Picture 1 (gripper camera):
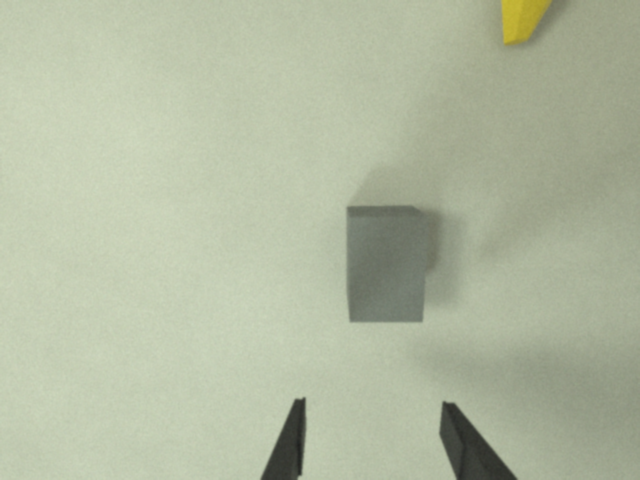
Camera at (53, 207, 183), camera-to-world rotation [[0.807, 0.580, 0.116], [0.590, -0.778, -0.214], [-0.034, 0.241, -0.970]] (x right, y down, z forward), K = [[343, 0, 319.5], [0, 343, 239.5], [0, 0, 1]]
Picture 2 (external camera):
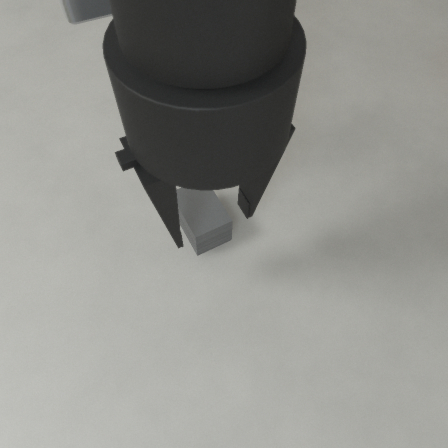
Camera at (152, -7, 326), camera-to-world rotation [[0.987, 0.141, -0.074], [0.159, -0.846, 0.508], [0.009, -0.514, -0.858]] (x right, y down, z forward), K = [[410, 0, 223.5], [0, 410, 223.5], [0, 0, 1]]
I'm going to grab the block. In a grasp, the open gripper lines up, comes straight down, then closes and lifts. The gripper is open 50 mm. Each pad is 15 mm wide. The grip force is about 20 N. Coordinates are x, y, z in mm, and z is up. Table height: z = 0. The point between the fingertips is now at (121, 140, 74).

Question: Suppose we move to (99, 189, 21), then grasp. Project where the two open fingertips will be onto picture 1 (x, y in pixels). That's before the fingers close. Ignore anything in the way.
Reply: (333, 244) and (437, 245)

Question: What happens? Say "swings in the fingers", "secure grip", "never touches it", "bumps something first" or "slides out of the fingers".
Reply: secure grip
